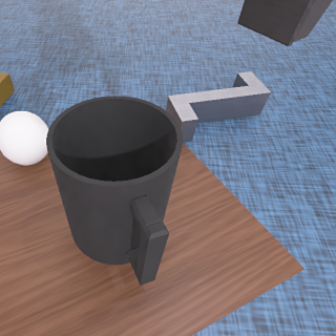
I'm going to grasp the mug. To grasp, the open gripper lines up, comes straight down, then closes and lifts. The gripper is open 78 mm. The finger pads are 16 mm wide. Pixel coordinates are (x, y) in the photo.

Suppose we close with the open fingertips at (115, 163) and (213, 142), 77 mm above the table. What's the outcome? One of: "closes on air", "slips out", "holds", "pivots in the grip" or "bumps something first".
holds
